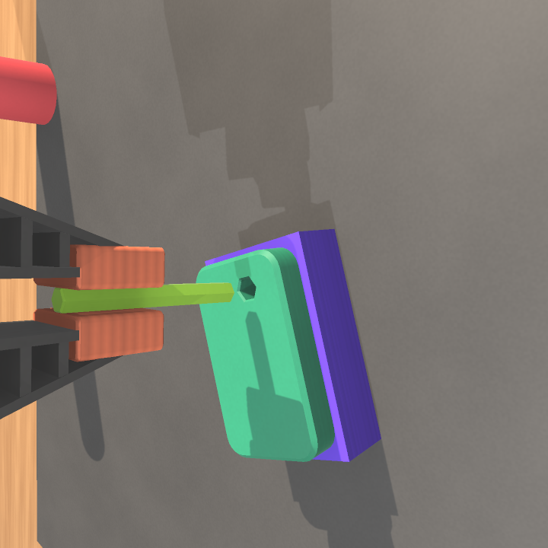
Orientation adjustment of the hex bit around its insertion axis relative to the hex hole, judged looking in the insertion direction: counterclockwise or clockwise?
counterclockwise
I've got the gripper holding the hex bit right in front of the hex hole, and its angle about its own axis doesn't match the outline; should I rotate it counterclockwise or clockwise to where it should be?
Rotate it 13° counterclockwise.
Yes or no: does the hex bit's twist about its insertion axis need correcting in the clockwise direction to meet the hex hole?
No
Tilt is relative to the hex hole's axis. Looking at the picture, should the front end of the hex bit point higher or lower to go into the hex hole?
higher
